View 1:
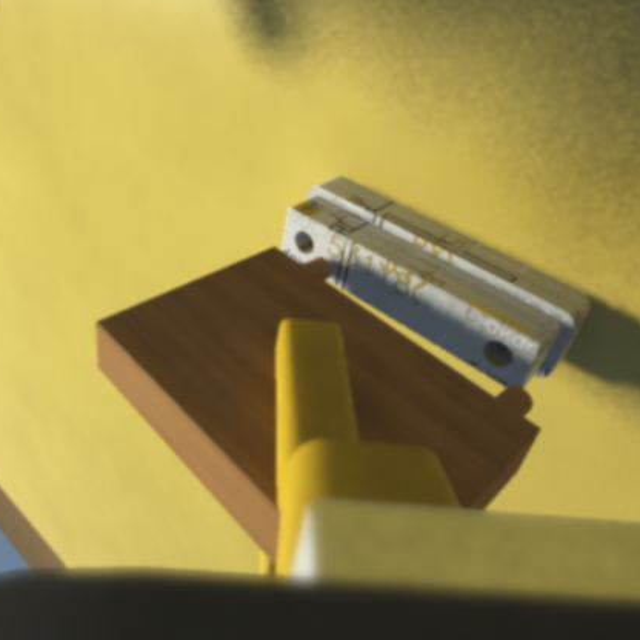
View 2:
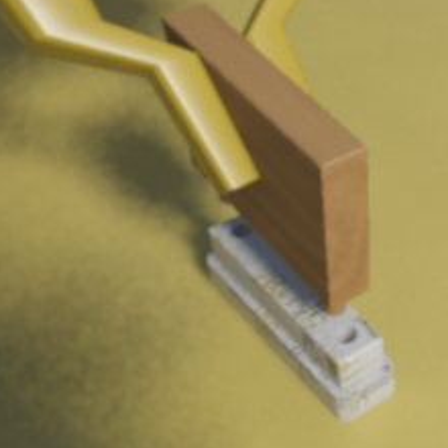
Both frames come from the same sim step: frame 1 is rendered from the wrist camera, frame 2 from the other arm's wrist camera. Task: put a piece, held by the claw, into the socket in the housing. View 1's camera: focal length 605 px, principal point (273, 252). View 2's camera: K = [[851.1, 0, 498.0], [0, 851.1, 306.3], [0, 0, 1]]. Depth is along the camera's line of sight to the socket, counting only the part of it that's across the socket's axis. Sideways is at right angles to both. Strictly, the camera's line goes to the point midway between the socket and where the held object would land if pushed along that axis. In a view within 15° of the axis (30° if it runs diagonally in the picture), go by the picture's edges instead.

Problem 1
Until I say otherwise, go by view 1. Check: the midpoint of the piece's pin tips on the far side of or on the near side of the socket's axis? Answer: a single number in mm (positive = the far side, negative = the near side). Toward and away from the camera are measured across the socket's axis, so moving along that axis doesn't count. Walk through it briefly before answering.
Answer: View 1: leading end at (411, 325), socket at (391, 293)
View 2: leading end at (280, 251), socket at (290, 280)
Let g be the gap along the axis, d the offset away from view 1's camera, and s the offset downward in view 1
s ≈ 7.0 mm
In view 1 it looks 0.7 mm out along the axis: 0.66 g + 0.75 d - 0.03 s = 0.7
In view 2 it looks -1.3 mm across the axis (right is positive): 1.0 d + 0.01 s = -1.3
Solving: g = 2.9 mm, d = -1.4 mm
Answer: -1.4
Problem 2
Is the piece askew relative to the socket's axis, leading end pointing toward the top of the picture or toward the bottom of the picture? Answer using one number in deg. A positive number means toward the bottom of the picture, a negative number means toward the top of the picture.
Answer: 4
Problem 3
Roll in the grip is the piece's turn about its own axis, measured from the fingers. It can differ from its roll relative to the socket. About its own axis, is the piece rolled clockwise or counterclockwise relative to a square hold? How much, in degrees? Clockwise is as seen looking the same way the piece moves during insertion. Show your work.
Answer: Across its leading end, its midline runs from (316, 261) to (533, 406)
Square in the fingers, that would run from (316, 261) to (533, 406)
So it's rolled about 0°
Answer: 0°
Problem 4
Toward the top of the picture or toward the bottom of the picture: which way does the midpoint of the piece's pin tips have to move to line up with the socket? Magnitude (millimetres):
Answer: Up, 7.0 mm
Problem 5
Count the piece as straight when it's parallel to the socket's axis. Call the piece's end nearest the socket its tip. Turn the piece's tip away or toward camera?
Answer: away
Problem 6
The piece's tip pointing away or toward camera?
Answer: toward
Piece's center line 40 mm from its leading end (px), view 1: (253, 430)
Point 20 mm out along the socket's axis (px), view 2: (279, 215)
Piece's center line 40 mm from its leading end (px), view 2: (263, 115)
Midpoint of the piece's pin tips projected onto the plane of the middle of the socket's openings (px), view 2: (281, 260)
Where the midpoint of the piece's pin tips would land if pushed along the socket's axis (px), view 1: (419, 318)
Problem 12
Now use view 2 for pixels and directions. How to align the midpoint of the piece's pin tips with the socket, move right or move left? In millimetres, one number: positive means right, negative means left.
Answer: 1.3
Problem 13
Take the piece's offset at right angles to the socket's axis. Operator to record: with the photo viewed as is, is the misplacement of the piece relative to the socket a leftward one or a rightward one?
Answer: Leftward
